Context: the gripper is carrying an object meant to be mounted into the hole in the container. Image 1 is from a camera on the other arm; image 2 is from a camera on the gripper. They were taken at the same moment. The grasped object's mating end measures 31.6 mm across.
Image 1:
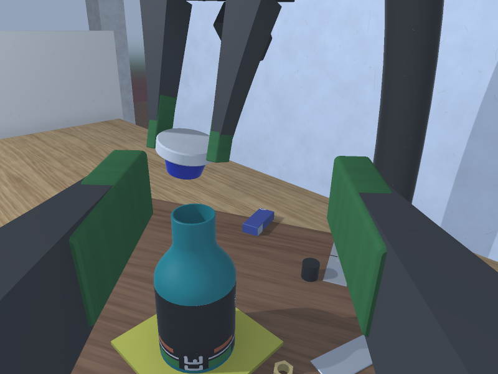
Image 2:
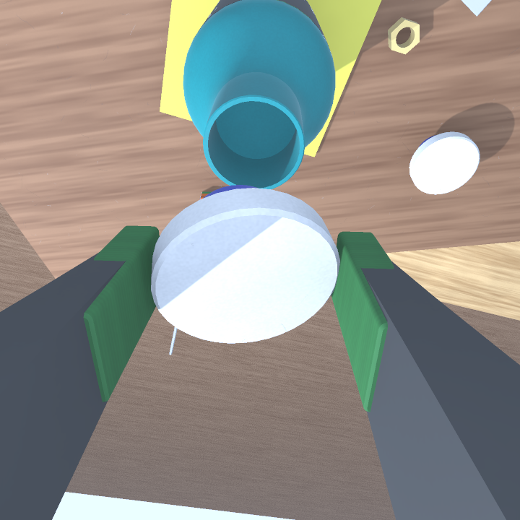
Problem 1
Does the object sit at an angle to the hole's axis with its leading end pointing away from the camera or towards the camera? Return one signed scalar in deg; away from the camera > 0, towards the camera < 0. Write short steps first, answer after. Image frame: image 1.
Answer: If it were straight, the object would be seen about 68° from end-on
It's seen about 61° from end-on
Its rear end leans 68 - 61 = 7° towards the camera, so its leading end points away from the camera
=> 7
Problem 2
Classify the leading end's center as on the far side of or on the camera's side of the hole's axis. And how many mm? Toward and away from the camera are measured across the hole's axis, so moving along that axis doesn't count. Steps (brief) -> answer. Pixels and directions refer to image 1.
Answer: Image 1: leading end at (184, 170), hole at (193, 213)
Image 2: leading end at (236, 225), hole at (253, 148)
Let g be the gap along the axis, d the offset away from image 1's camera, and s the offset to the right in image 1
s ≈ -5.6 mm
In image 1 it looks 32.2 mm out along the axis: 0.88 g + 0.48 d + 0.01 s = 32.2
In image 2 it looks 21.0 mm out along the axis: 0.43 g - 0.67 d - 0.6 s = 21.0
Solving: g = 37.8 mm, d = -2.1 mm
=> camera's side, 2.1 mm
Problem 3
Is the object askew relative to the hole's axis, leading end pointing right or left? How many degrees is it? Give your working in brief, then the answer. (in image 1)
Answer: Leading end at (184, 170)
20 mm back along its center line: (187, 146)
If it were straight, that would be at (183, 144)
The difference has a component of 4.1 px right
At about 1.41 px/mm, that's 4.1 / 1.41 = 2.9 mm
Its rear end leans asin(2.9 / 20) = 8° that way, so its leading end points left
=> left, 8°
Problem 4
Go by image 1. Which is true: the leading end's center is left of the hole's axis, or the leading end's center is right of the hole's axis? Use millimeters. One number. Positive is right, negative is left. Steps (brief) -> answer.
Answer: Leading end at (184, 170), hole at (193, 213)
Gap along the axis ≈ 37.8 mm
Pushed straight in, it lands at (186, 215)
Its miss has a component of 7.2 px left
Scale that way ≈ 1.28 px/mm
Offset = 7.2 / 1.28 = 5.6 mm
=> -5.6
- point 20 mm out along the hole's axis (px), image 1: (192, 190)
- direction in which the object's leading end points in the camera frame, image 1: [-0.20, 0.85, 0.50]
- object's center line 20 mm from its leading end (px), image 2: (246, 275)
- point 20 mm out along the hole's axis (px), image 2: (251, 177)
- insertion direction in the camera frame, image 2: [0.03, -0.67, 0.74]
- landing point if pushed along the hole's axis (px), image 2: (244, 161)
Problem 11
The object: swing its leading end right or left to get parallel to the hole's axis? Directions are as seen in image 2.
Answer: right
